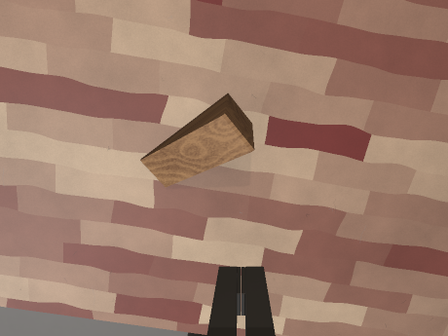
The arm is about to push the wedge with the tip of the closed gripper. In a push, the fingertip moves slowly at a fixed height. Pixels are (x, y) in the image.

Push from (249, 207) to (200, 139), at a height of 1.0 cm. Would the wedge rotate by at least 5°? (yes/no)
yes
